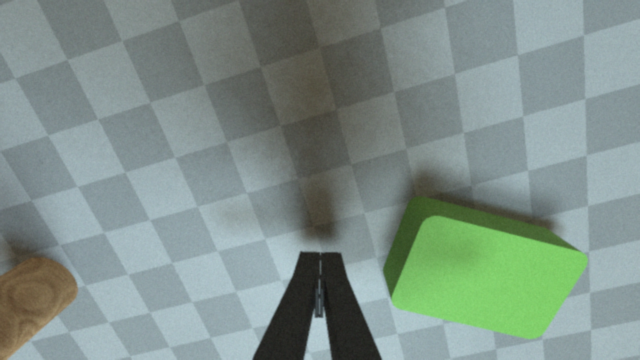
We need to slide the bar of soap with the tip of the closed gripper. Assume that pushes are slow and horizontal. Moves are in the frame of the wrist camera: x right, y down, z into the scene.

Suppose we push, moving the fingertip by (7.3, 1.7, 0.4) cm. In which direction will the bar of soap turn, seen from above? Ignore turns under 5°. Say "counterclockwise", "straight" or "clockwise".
counterclockwise

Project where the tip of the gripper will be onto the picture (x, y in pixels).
(448, 293)

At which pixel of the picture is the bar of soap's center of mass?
(475, 267)
